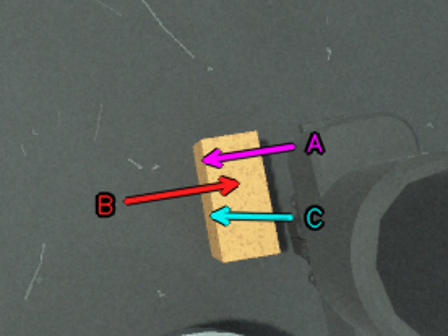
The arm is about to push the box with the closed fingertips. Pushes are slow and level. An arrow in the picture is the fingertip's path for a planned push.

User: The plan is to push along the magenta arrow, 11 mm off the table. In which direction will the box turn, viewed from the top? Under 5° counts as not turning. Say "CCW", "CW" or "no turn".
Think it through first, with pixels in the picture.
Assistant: The push goes from (292, 146) to (206, 160).
In the picture, it goes mostly left.
The center of mass is at (233, 196).
The push's line passes above the center of mass.
Pushing left, above the center of mass, turns it counterclockwise.
Answer: CCW
